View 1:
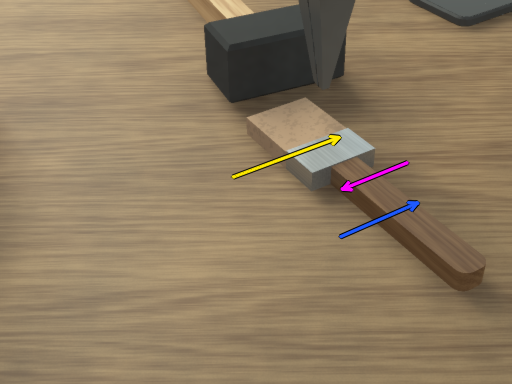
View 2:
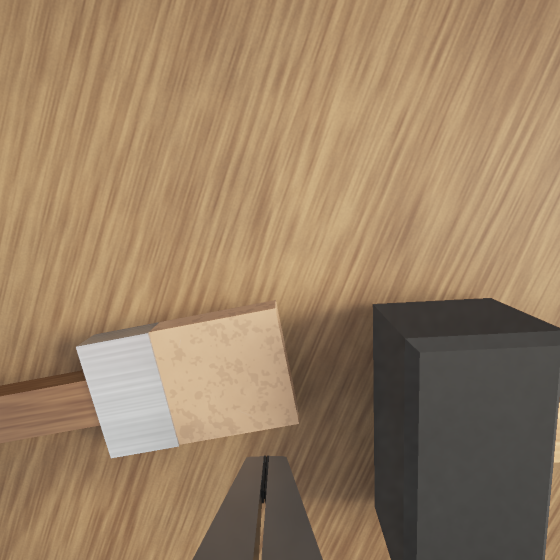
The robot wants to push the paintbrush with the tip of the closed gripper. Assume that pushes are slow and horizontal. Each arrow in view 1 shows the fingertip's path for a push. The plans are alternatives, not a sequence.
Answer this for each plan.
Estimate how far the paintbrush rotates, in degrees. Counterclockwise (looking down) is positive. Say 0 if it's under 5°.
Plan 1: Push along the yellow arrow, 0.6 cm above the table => -24
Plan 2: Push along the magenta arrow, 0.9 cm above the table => -18
